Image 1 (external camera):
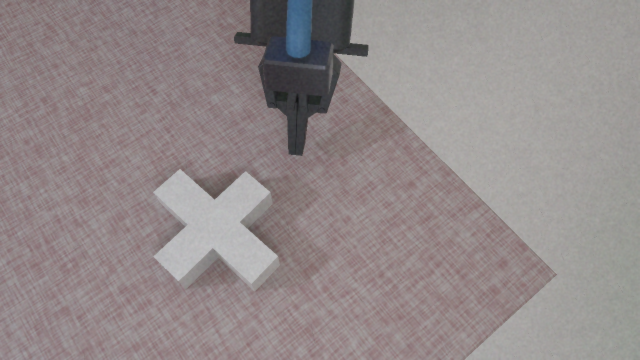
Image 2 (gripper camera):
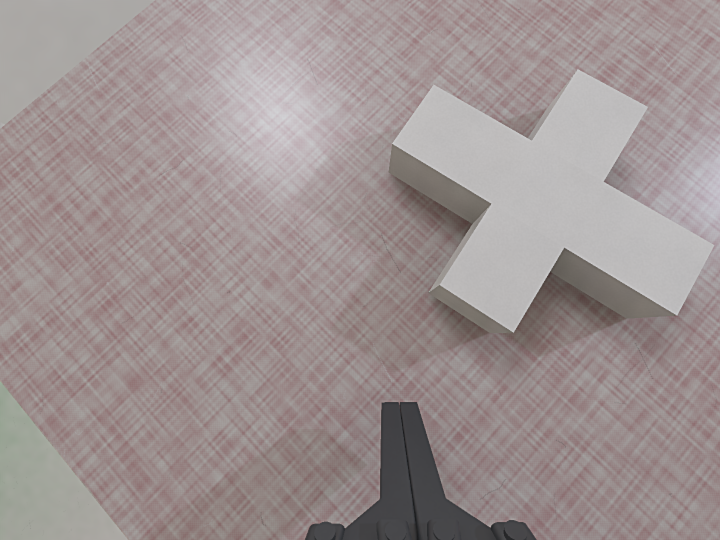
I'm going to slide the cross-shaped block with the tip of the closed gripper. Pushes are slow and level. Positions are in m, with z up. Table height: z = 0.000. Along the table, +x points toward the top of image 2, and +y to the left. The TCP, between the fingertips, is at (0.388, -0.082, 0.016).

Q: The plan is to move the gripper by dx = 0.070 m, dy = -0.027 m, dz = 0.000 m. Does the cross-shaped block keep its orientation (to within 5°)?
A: No.

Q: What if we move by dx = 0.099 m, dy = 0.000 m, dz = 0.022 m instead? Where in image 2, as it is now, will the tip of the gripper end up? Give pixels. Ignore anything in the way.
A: (399, 128)

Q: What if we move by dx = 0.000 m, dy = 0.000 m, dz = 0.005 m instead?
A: (400, 431)

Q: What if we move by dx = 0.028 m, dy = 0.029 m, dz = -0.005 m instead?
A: (319, 345)
